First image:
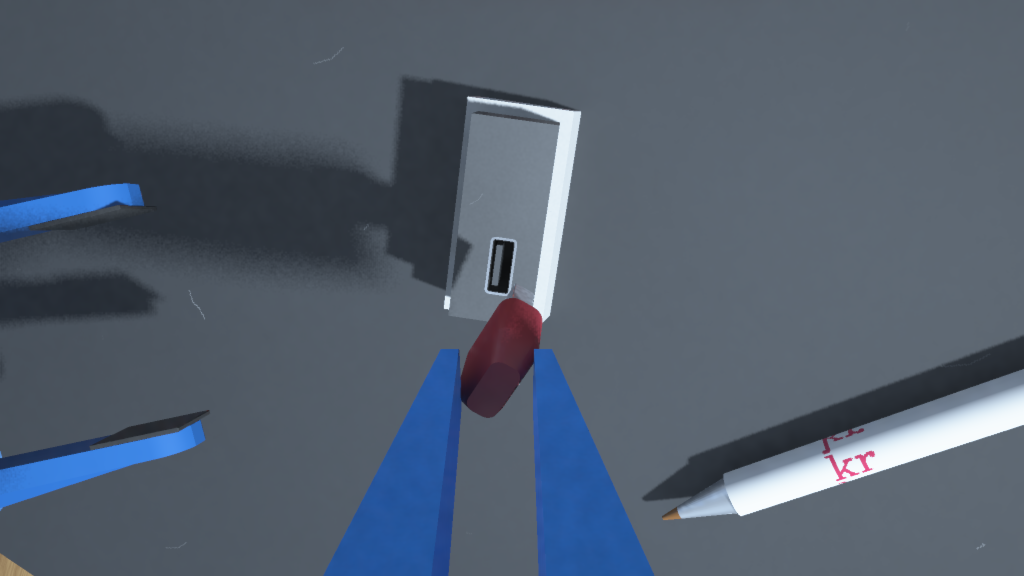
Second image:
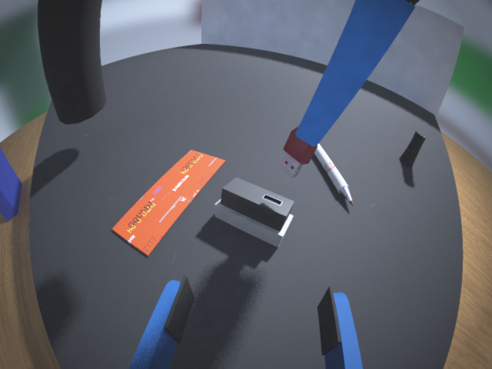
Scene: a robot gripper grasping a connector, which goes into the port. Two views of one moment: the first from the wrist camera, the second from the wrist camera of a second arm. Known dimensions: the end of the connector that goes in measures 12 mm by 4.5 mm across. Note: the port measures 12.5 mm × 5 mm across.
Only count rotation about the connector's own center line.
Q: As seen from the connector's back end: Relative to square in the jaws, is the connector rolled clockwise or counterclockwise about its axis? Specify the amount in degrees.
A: clockwise, 30°

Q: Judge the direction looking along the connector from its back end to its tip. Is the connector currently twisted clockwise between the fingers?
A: yes

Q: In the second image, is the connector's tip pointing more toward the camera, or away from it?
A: away
